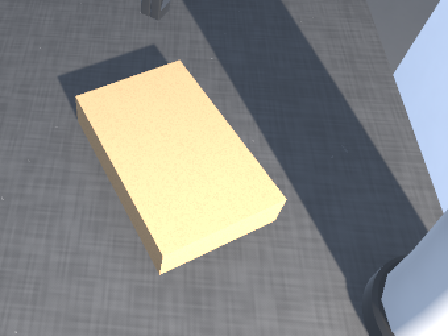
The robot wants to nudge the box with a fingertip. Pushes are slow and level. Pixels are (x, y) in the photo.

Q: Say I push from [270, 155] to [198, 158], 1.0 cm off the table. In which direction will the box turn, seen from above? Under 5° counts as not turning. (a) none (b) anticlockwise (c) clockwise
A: a
